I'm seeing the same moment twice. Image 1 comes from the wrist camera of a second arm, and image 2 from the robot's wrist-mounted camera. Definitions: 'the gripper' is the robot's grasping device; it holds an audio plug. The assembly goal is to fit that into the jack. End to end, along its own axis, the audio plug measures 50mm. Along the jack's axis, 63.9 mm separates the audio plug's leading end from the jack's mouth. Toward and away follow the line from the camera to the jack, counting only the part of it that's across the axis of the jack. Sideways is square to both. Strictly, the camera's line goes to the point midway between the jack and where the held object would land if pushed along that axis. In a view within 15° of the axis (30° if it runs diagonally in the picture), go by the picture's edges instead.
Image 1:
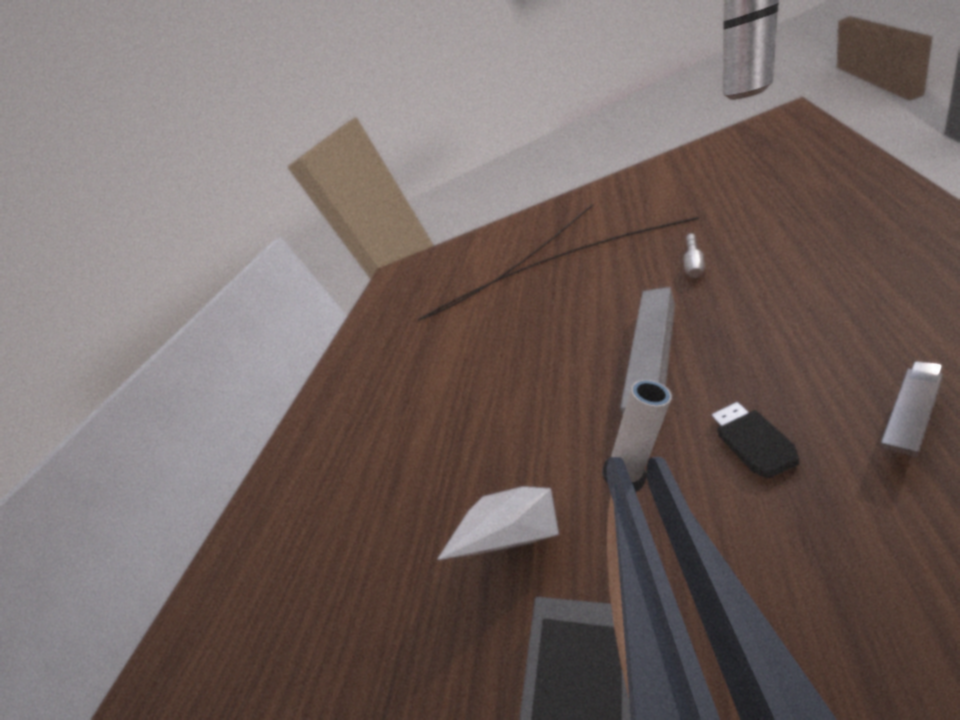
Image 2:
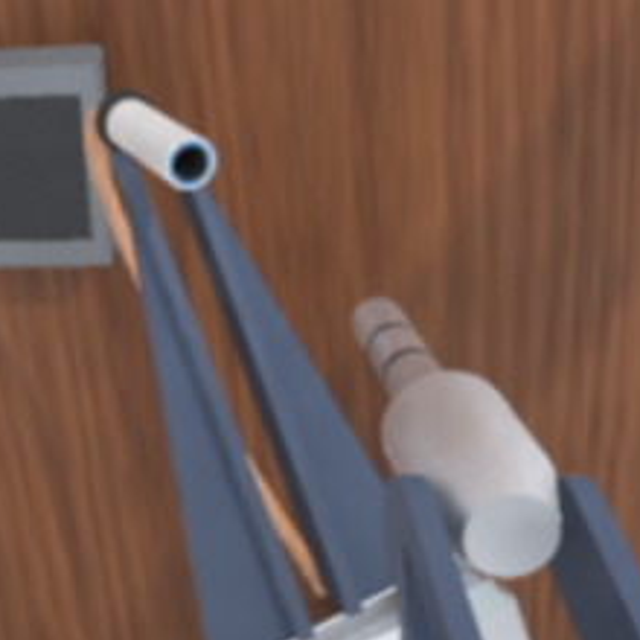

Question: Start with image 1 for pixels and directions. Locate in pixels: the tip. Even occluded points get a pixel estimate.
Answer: [747, 94]

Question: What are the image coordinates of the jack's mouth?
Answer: [651, 392]

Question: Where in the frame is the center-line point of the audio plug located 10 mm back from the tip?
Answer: [750, 11]

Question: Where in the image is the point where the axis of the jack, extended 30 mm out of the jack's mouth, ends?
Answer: [686, 286]

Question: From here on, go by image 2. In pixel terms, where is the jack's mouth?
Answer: [190, 163]

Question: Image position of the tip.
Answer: [375, 317]

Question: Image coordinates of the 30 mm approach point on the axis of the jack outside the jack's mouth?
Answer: [266, 213]

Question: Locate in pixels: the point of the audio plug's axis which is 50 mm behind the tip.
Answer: [510, 534]

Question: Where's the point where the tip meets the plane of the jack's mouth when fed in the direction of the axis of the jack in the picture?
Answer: [184, 183]

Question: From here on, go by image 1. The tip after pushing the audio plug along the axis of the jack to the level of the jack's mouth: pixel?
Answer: [645, 401]

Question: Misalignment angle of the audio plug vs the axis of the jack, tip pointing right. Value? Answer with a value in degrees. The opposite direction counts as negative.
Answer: 17

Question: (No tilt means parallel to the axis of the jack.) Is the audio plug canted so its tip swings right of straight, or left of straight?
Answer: Right

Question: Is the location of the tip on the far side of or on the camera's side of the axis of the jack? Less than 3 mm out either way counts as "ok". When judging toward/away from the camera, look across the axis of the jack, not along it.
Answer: Camera's side

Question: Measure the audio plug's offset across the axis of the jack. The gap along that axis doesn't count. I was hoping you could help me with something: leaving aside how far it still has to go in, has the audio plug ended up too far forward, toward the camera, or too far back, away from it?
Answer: forward
